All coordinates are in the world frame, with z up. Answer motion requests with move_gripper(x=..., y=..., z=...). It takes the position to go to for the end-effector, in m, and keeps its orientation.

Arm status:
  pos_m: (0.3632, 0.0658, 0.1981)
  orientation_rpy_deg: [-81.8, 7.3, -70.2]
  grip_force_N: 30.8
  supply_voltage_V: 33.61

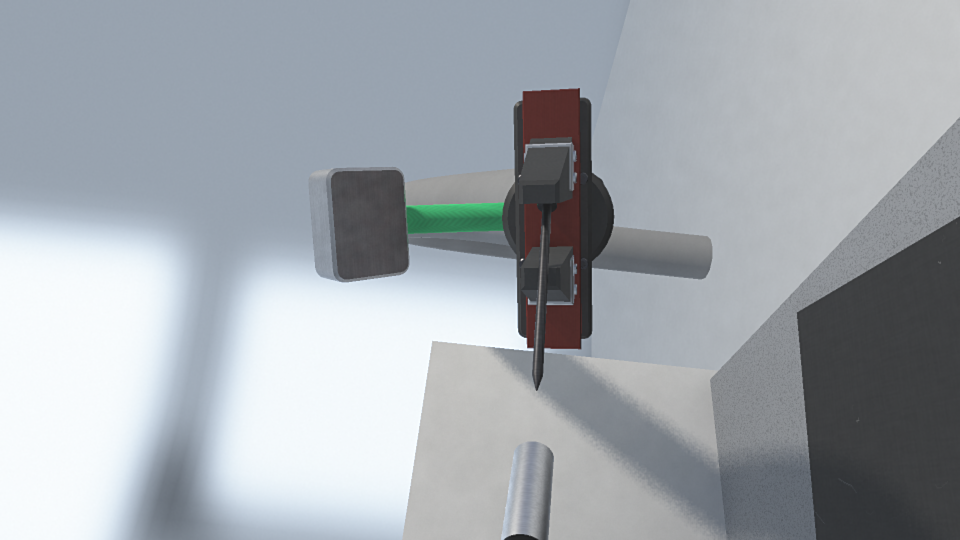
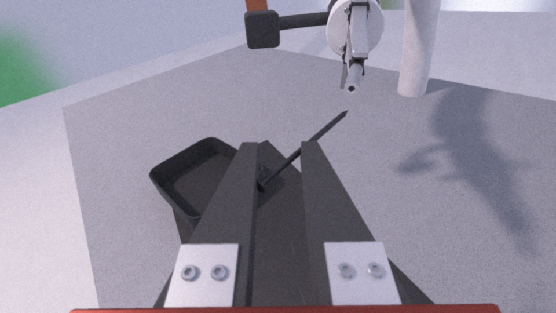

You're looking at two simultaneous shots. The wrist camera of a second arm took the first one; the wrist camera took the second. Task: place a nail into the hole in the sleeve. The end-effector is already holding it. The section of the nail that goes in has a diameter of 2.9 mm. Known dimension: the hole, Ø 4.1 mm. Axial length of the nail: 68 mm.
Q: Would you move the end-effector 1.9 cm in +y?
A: move_gripper(x=0.3632, y=0.0848, z=0.1981)
